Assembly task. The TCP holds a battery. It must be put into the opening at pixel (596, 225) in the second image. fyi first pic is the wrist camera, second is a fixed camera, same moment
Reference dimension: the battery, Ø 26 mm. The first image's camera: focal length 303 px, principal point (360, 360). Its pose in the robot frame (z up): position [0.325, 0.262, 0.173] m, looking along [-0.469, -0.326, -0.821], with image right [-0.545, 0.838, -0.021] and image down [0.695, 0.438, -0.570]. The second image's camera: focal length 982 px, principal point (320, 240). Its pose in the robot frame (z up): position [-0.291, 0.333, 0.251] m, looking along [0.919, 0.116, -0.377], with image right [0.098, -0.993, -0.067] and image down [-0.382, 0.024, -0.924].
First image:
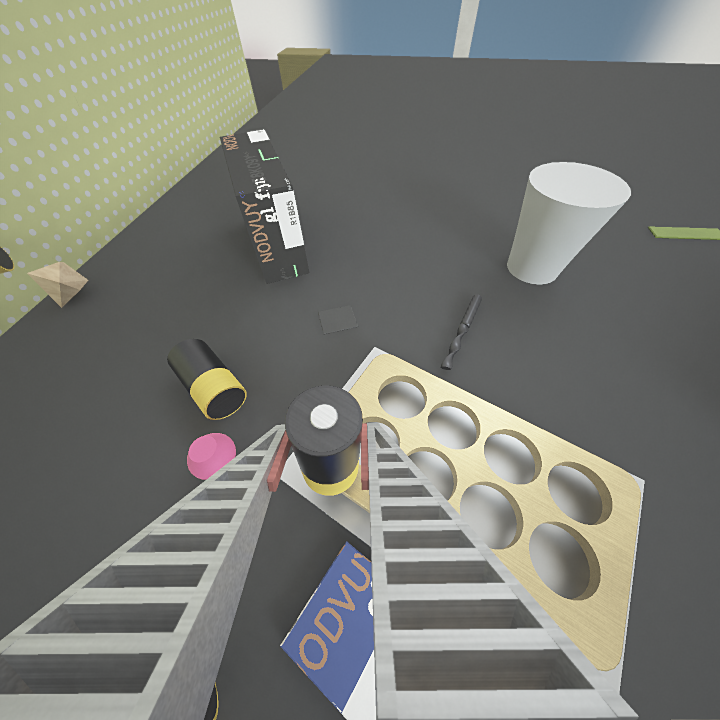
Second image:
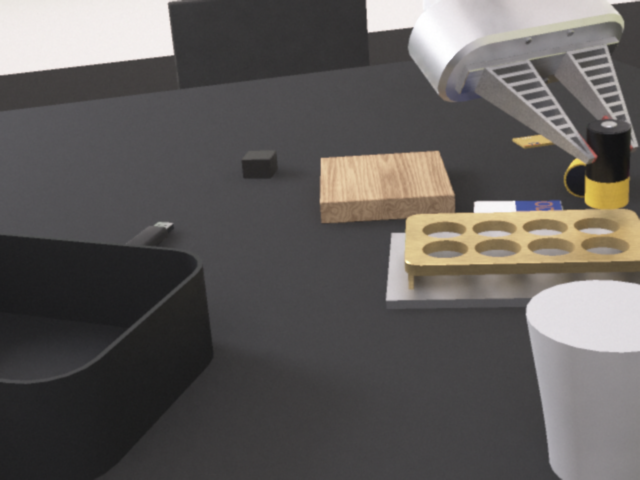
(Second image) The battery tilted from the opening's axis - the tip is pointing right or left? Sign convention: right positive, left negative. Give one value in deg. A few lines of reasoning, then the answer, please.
Tip at (606, 201)
50 mm back along its center line: (608, 125)
If it were straight, that would be at (610, 124)
The difference has a component of 1.1 px left
At about 1.72 px/mm, that's 1.1 / 1.72 = 0.6 mm
Its rear end leans asin(0.6 / 50) = 1° that way, so its tip points right
Final answer: 1
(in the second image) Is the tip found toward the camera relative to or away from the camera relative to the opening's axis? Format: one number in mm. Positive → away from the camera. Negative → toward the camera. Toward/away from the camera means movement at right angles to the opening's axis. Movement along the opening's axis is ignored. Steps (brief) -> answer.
The second image: tip at (606, 201), opening at (596, 225)
The first image: tip at (330, 466), opening at (373, 441)
Let g be the gap along the axis, d the offset away from the second image's camera, and s the offset to the right in the second image
s ≈ 5.2 mm
In the second image it looks 15.4 mm out along the axis: 0.93 g + 0.37 d = 15.4
In the first image it looks -12.3 mm out along the axis: 0.34 g - 0.73 d + 0.6 s = -12.3
Solving: g = 6.9 mm, d = 24.3 mm
Final answer: 24.3
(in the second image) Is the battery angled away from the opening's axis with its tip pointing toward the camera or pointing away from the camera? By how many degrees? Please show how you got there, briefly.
Tip at (606, 201)
50 mm back along its center line: (608, 125)
If it were straight, that would be at (610, 124)
The difference has a component of 1.5 px toward the camera
At about 0.46 px/mm, that's 1.5 / 0.46 = 3.3 mm
Its rear end leans asin(3.3 / 50) = 4° that way, so its tip points away from the camera
Final answer: 4° away
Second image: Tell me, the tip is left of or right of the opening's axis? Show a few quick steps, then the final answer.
Tip at (606, 201), opening at (596, 225)
Gap along the axis ≈ 6.9 mm
Pushed straight in, it lands at (606, 211)
Its miss has a component of 8.7 px right
Scale that way ≈ 1.68 px/mm
Offset = 8.7 / 1.68 = 5.2 mm
Final answer: Right
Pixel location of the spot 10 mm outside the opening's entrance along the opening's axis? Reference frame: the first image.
(373, 433)
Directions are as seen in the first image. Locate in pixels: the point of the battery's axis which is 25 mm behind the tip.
(327, 445)
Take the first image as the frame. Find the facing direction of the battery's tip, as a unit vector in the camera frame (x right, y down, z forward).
[-0.03, 0.60, 0.80]
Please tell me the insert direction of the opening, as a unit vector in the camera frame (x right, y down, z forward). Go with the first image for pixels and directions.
[0.02, 0.57, 0.82]
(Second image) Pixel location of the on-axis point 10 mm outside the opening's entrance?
(597, 210)
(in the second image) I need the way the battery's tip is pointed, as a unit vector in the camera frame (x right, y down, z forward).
[0.10, 0.90, 0.43]
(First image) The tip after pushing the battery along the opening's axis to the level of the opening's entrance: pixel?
(331, 470)
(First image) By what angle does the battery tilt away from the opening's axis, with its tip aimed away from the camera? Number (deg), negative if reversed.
-2
